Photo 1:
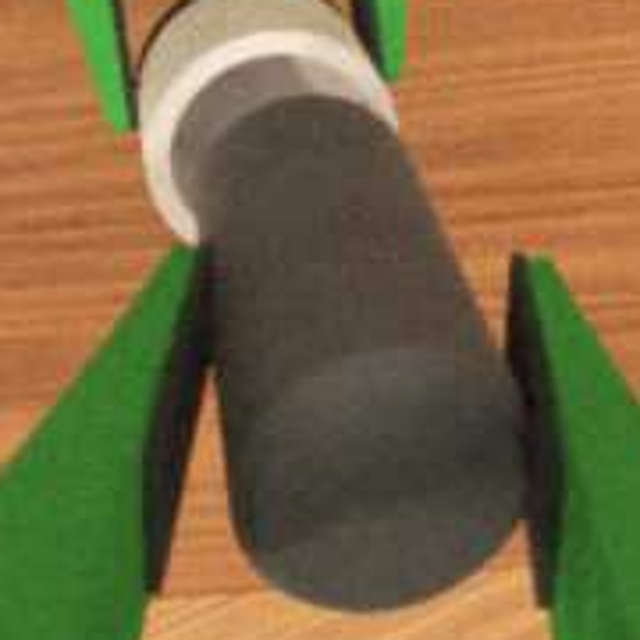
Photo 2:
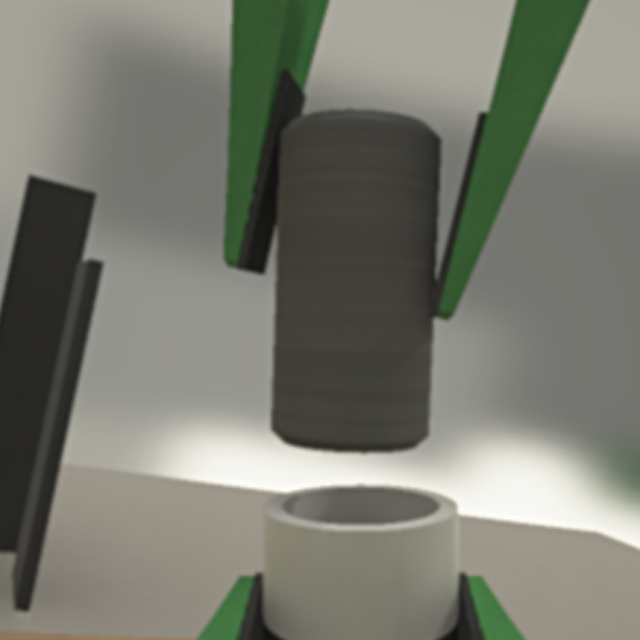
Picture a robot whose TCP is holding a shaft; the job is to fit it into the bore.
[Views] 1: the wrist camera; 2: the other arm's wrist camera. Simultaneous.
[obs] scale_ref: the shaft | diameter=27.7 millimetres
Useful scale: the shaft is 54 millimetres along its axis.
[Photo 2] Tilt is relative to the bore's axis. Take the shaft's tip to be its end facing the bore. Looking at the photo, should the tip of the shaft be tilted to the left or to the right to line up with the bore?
To the right.
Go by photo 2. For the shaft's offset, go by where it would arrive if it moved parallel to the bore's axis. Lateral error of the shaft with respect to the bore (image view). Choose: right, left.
Left
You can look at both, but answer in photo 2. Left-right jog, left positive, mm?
-2 mm
